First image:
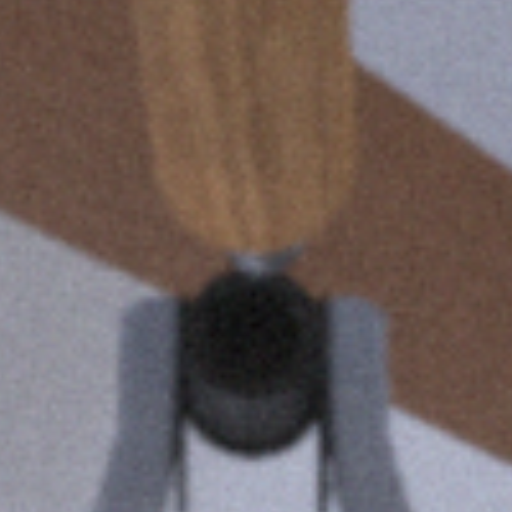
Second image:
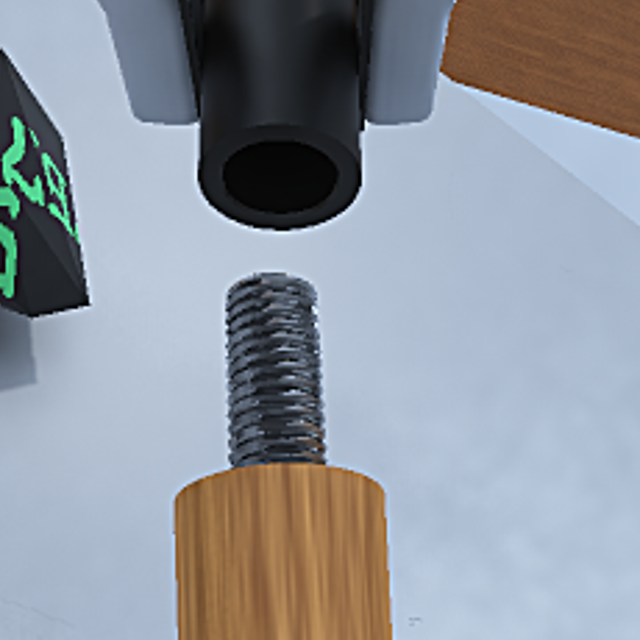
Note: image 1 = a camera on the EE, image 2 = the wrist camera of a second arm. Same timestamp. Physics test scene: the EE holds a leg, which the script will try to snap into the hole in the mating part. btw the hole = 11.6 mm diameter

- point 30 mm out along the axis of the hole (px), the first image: (254, 252)
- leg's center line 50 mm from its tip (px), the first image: (246, 50)
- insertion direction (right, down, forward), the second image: [-0.01, -0.92, 0.39]
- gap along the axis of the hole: 7.5 mm
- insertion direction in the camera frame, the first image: [-0.01, 0.26, 0.97]
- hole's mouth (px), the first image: (253, 331)
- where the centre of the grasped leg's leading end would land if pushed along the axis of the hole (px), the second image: (271, 236)
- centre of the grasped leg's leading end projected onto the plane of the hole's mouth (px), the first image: (263, 256)
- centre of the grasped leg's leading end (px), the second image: (271, 295)
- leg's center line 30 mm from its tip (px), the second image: (282, 565)
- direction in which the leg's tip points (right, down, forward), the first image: [0.03, 0.28, 0.96]
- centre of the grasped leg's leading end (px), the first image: (264, 236)
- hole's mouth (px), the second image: (279, 181)
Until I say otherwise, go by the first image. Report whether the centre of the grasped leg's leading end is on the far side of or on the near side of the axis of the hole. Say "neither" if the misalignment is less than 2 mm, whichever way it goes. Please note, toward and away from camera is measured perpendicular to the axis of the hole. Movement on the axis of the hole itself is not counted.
far side
